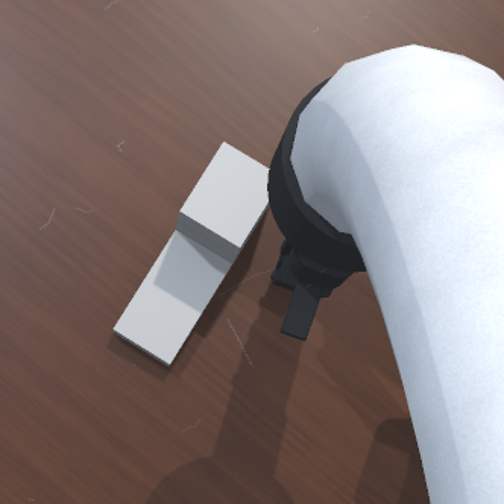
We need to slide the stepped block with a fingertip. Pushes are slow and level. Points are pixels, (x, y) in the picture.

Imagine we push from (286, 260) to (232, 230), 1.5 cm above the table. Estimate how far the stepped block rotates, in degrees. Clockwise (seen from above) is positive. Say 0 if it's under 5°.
-12
